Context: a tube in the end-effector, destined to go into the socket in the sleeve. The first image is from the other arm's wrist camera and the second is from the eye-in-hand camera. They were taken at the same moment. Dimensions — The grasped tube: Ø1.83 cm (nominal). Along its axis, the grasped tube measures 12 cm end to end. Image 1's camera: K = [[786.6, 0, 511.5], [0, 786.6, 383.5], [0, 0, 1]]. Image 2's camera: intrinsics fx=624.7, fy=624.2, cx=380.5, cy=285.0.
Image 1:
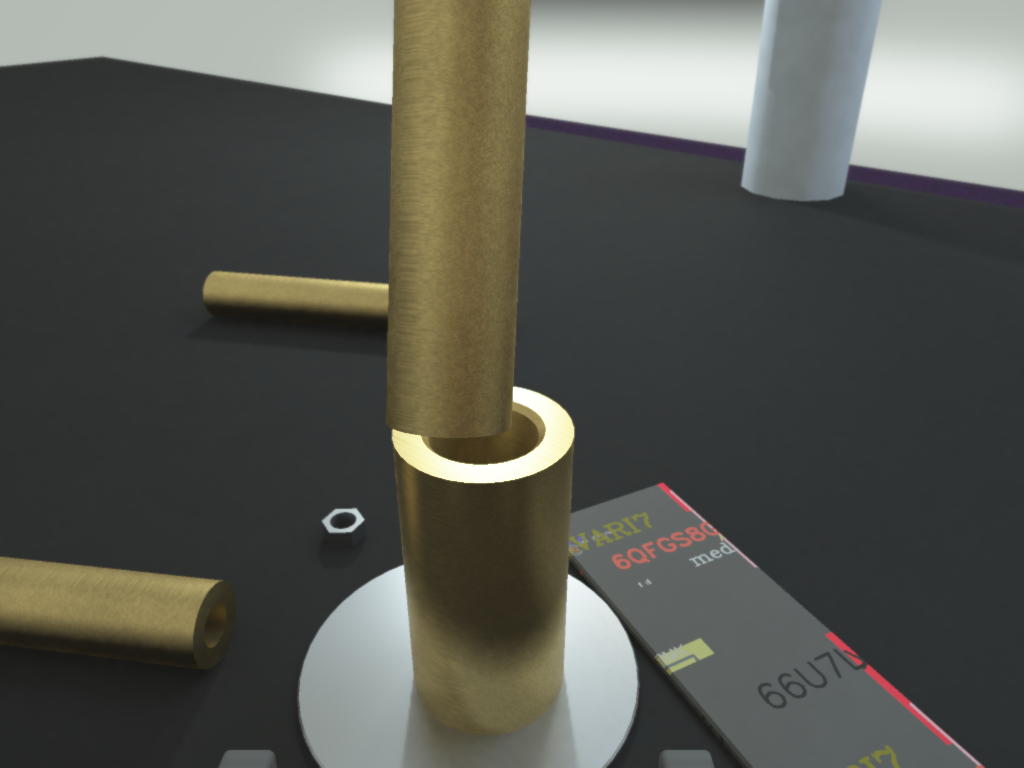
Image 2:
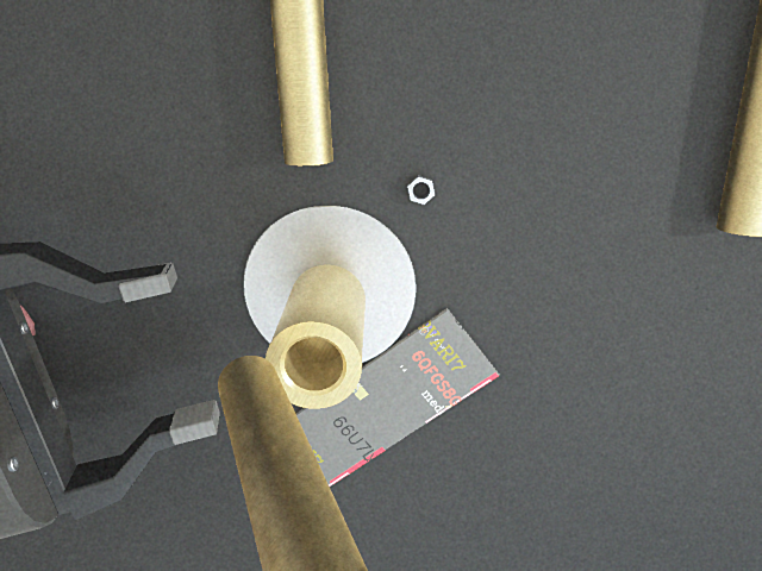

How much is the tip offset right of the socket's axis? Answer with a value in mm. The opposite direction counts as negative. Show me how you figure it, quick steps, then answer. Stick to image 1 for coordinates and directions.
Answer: Tip at (449, 423), socket at (483, 428)
Gap along the axis ≈ 12.6 mm
Pushed straight in, it lands at (452, 492)
Its miss has a component of 32.9 px left
Scale that way ≈ 6.08 px/mm
Offset = 32.9 / 6.08 = 5.4 mm
So: -5.4

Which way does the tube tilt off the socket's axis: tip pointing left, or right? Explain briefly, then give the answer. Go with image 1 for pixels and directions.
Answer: Tip at (449, 423)
50 mm back along its center line: (460, 65)
If it were straight, that would be at (431, 56)
The difference has a component of 27.5 px right
At about 7.95 px/mm, that's 27.5 / 7.95 = 3.5 mm
Its back end leans asin(3.5 / 50) = 4° that way, so its tip points left
So: Left

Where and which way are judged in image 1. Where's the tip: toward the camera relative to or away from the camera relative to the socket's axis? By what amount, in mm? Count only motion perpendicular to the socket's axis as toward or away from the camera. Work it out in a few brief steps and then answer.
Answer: Image 1: tip at (449, 423), socket at (483, 428)
Image 2: tip at (248, 382), socket at (313, 366)
Let g be the gap along the axis, d the offset away from image 1's camera, and s the offset to the right in image 1
s ≈ -5.4 mm
In image 1 it looks 0.9 mm out along the axis: 0.84 g + 0.54 d + 0.01 s = 0.9
In image 2 it looks -18.5 mm across the axis (right is positive): 0.88 d + 0.47 s = -18.5
Solving: g = 12.8 mm, d = -18.1 mm
So: Toward, 18.1 mm

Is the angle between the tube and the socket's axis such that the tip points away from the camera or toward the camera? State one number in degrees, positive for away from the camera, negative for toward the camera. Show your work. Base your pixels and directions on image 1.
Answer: If it were straight, the tube would be seen about 58° from end-on
It's seen about 78° from end-on
Its back end leans 78 - 58 = 20° away from the camera, so its tip points toward the camera
So: -20
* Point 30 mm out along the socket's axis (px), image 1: (479, 266)
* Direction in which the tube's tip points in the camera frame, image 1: [-0.04, 0.99, 0.16]
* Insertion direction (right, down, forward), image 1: [0.00, 0.87, 0.49]
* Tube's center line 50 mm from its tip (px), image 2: (280, 474)
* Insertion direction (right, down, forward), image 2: [0.00, -0.33, 0.94]
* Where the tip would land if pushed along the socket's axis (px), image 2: (255, 364)

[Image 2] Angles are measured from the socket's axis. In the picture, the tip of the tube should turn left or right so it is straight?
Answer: right

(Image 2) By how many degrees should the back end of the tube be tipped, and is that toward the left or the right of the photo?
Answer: 19°, toward the left.
